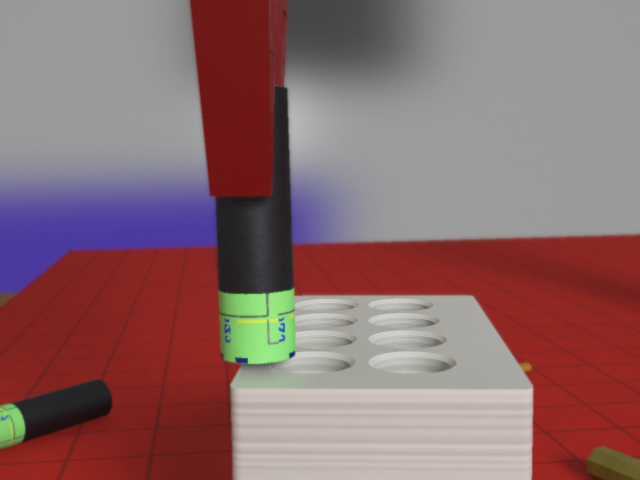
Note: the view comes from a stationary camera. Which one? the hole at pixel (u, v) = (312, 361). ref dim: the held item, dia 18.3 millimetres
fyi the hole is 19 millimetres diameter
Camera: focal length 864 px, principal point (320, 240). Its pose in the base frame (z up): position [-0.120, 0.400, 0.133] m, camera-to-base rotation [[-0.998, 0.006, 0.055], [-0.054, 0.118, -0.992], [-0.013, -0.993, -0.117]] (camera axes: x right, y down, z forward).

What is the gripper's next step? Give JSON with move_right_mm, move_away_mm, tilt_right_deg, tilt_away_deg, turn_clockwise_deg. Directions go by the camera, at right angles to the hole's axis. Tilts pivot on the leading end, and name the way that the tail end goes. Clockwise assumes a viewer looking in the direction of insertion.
{"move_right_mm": 13.1, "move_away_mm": -0.3, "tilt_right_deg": 1, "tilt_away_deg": -2, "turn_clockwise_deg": 0}

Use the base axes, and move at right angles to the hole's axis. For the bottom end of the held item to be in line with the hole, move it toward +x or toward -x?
-x

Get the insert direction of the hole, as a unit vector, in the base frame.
[0.00, 0.00, -1.00]

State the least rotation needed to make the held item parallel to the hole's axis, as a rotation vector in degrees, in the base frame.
[-2, -1, 0]

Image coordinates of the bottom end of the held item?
(258, 356)

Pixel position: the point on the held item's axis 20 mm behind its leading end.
(255, 275)

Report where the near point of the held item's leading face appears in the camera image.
(257, 365)

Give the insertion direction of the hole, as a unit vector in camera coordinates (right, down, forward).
[0.01, 0.99, 0.12]

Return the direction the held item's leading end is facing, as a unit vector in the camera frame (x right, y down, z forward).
[0.03, 1.00, 0.09]

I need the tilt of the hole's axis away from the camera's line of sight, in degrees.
75

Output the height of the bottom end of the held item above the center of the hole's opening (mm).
1.6

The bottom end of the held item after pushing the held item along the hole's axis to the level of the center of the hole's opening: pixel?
(258, 362)
